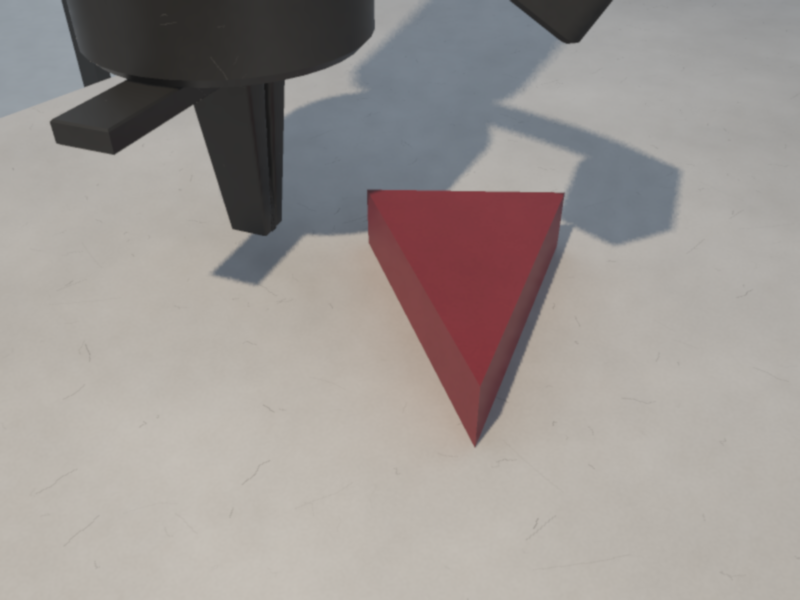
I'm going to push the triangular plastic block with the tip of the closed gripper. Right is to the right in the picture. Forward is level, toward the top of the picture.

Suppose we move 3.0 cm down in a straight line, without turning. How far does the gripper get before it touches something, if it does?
About 0.9 cm
